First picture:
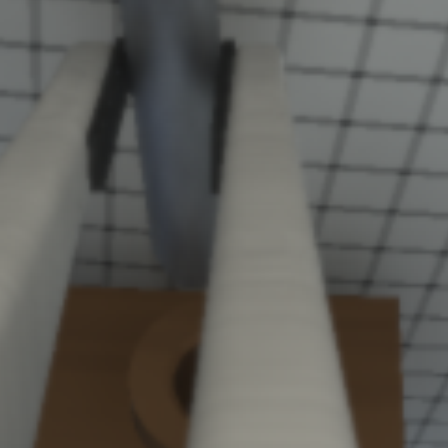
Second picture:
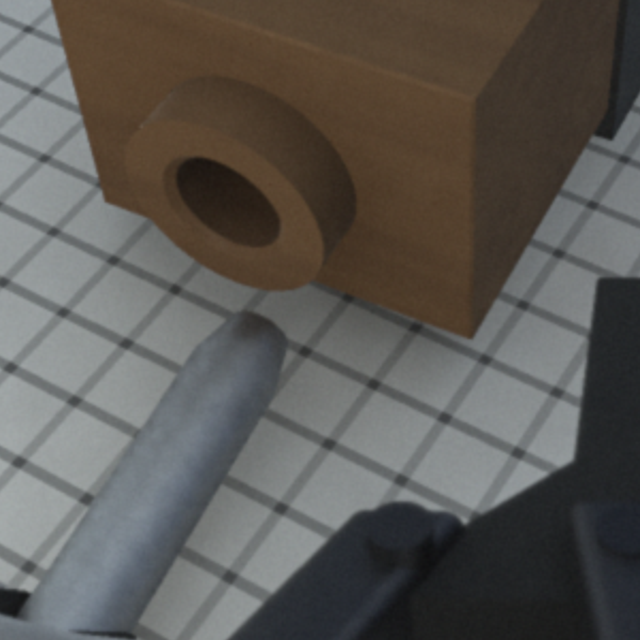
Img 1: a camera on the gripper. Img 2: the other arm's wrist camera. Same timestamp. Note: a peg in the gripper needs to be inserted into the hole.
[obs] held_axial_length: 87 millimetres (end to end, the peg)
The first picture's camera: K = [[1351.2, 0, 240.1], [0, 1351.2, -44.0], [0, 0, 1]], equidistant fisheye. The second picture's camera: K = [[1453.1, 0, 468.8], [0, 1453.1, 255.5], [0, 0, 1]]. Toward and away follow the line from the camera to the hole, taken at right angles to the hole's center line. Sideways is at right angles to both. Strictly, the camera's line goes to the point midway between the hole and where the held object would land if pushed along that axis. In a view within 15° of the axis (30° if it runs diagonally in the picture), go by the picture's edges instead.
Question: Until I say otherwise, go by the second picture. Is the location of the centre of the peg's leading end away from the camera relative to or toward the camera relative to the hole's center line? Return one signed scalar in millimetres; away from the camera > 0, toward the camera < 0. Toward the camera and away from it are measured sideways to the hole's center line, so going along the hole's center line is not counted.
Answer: 13

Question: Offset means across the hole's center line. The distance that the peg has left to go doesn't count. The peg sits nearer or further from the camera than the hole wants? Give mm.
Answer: Further, 13 mm.

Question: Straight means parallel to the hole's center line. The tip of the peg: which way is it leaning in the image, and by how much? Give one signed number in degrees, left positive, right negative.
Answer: 3°

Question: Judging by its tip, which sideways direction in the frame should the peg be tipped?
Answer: Right
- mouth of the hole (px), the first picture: [223, 378]
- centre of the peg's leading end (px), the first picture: [192, 265]
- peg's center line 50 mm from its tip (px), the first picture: [173, 51]
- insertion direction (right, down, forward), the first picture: [-0.02, 0.70, 0.72]
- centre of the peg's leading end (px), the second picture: [259, 332]
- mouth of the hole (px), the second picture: [223, 209]
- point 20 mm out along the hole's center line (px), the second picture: [132, 324]
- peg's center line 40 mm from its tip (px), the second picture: [95, 592]
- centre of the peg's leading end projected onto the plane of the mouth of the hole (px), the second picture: [274, 311]
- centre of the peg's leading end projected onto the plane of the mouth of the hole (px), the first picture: [192, 277]

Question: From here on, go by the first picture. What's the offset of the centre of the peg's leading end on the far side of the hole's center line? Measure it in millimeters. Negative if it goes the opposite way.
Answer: 18

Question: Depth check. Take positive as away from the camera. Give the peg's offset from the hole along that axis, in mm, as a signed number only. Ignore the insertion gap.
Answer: +18
